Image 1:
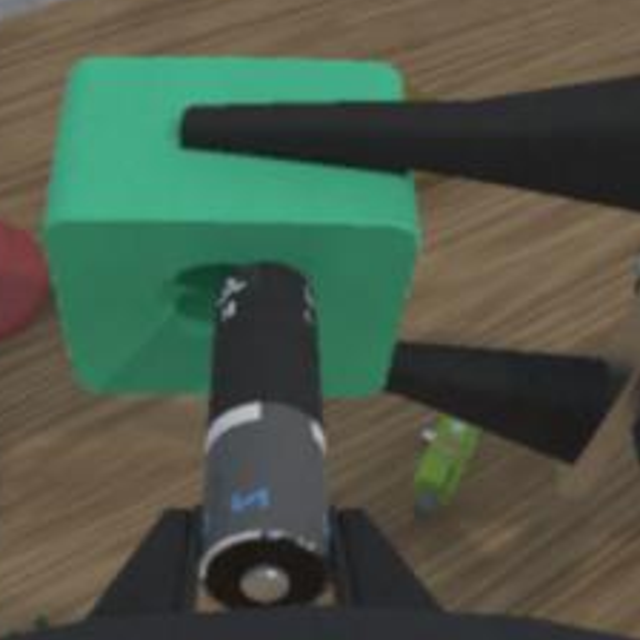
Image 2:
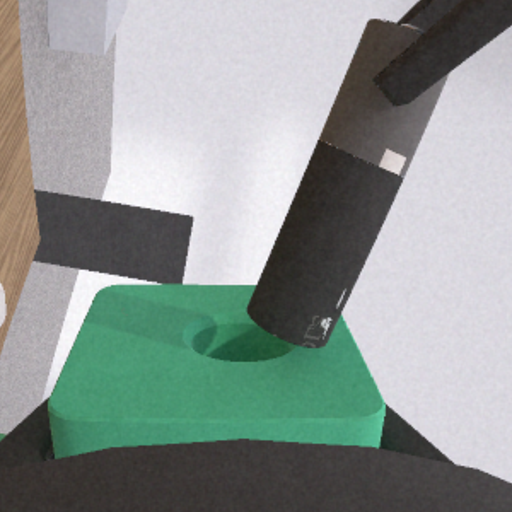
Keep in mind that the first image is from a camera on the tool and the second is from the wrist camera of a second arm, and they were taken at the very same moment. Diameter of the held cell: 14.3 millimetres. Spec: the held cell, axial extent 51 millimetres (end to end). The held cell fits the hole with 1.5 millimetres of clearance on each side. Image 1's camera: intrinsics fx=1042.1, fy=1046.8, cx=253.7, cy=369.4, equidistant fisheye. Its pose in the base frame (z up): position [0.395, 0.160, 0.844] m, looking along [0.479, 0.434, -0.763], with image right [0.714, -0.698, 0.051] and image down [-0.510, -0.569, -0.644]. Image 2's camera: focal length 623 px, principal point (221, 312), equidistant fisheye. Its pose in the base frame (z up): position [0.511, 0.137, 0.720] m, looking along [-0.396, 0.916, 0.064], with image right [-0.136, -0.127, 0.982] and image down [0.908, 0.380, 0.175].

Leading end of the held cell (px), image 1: (265, 301)
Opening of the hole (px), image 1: (224, 303)
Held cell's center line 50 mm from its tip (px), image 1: (265, 578)
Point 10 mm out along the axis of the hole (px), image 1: (223, 361)
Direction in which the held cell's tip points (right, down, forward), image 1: [0.01, -0.63, 0.77]
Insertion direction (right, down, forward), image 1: [0.01, -0.86, 0.51]
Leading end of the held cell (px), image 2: (286, 326)
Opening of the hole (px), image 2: (241, 335)
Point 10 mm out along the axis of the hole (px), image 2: (242, 280)
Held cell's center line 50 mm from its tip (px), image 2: (412, 37)
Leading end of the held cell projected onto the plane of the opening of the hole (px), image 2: (284, 350)
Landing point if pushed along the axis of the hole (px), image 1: (265, 277)
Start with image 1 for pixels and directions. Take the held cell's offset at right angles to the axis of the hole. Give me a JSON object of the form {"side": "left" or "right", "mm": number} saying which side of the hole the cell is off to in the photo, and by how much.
{"side": "right", "mm": 6.0}
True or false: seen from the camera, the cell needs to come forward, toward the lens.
False
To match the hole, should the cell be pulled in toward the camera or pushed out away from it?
Pushed out
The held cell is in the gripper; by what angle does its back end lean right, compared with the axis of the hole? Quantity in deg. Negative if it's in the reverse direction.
-0.5
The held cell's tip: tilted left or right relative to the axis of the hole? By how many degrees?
Right, 0.5°
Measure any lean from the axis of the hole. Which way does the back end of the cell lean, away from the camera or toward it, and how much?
Toward the camera, 20.2 degrees.
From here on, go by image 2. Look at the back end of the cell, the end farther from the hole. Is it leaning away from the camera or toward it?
Away
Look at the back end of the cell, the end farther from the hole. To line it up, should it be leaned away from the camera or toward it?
Toward it
